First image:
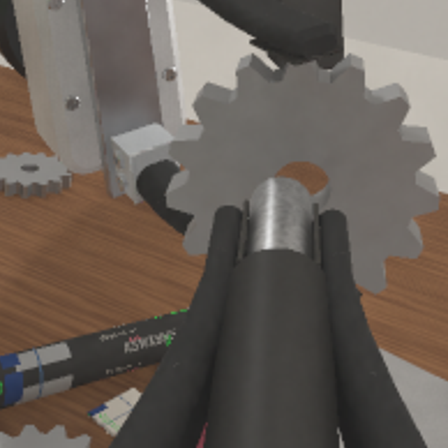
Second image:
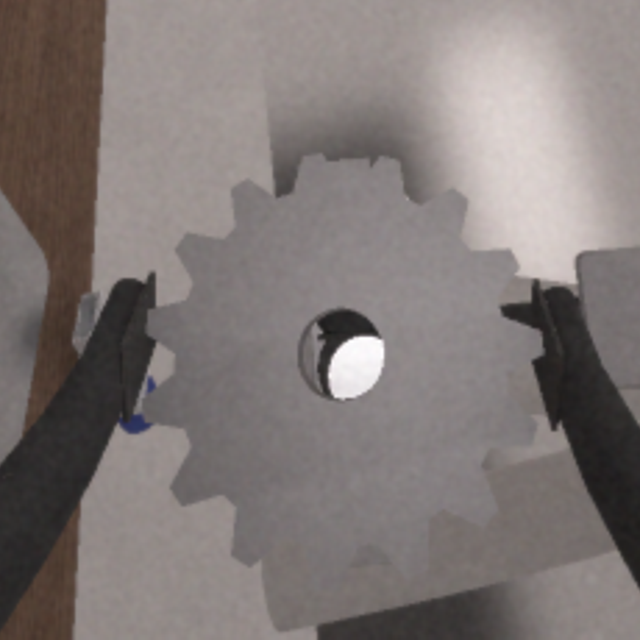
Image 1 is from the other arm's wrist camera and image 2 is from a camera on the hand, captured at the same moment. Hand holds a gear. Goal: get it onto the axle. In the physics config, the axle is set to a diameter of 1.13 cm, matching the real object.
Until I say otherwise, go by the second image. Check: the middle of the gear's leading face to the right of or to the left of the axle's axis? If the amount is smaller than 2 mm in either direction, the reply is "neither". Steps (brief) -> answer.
Leading end at (343, 353), axle at (365, 376)
Gap along the axis ≈ 11.0 mm
Pushed straight on, it lands at (343, 351)
Its miss has a component of 21.8 px to the left
Scale that way ≈ 6.51 px/mm
Offset = 21.8 / 6.51 = 3.3 mm
So: left

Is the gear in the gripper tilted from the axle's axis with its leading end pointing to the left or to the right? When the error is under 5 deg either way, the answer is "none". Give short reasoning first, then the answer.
Leading end at (343, 353)
10 mm back along its center line: (339, 354)
If it were straight, that would be at (343, 356)
The difference has a component of 4.6 px to the left
At about 7.51 px/mm, that's 4.6 / 7.51 = 0.6 mm
Its back end leans asin(0.6 / 10) = 3° that way, so its leading end points to the right
So: none

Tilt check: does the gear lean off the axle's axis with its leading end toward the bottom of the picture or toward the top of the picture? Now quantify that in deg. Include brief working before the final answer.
Leading end at (343, 353)
10 mm back along its center line: (339, 354)
If it were straight, that would be at (343, 356)
The difference has a component of 2.6 px toward the top of the picture
At about 8.11 px/mm, that's 2.6 / 8.11 = 0.3 mm
Its back end leans asin(0.3 / 10) = 2° that way, so its leading end points toward the bottom of the picture
So: down, 2 deg

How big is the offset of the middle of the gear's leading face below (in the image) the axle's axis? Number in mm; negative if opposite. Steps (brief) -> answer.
Leading end at (343, 353), axle at (365, 376)
Gap along the axis ≈ 11.0 mm
Pushed straight on, it lands at (343, 351)
Its miss has a component of 24.9 px toward the top of the picture
Scale that way ≈ 7.05 px/mm
Offset = 24.9 / 7.05 = 3.5 mm
So: -3.5
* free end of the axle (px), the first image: (281, 204)
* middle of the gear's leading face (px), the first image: (301, 188)
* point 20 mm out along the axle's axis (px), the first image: (283, 152)
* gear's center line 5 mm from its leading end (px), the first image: (302, 177)
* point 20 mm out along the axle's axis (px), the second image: (369, 385)
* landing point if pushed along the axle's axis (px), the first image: (301, 219)

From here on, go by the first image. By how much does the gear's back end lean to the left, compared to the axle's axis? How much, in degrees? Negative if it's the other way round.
-2

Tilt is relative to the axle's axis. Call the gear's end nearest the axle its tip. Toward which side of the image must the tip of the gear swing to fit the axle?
Right

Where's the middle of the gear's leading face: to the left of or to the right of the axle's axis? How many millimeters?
right, 3.8 mm

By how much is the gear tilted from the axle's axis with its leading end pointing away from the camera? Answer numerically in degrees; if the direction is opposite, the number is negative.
-3
